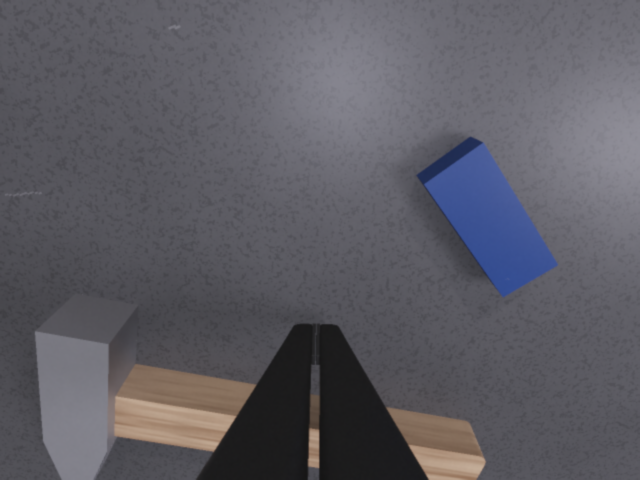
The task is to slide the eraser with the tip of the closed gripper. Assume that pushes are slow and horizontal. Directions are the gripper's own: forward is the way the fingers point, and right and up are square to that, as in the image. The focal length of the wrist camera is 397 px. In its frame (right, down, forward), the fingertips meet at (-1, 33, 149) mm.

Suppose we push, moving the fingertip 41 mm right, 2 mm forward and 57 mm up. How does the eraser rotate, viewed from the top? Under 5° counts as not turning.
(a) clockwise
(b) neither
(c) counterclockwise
a

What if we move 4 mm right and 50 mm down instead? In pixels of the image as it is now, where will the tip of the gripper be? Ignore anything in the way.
(324, 421)
